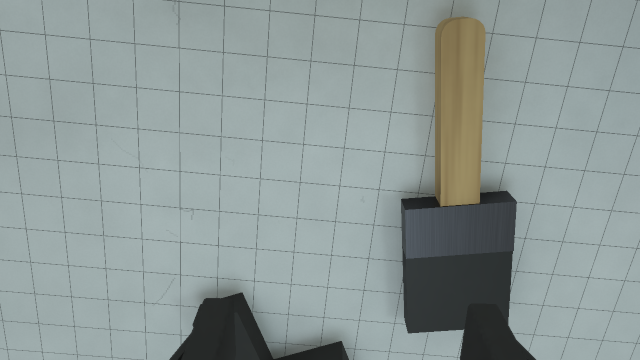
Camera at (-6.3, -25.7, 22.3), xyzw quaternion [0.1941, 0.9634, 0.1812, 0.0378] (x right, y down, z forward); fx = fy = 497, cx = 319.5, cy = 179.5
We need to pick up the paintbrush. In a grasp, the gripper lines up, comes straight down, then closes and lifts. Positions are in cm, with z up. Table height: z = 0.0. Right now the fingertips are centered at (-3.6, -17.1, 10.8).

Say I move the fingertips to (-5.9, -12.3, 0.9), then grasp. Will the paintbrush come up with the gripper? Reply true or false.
false

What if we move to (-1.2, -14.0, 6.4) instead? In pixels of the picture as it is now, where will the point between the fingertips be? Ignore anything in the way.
(314, 335)
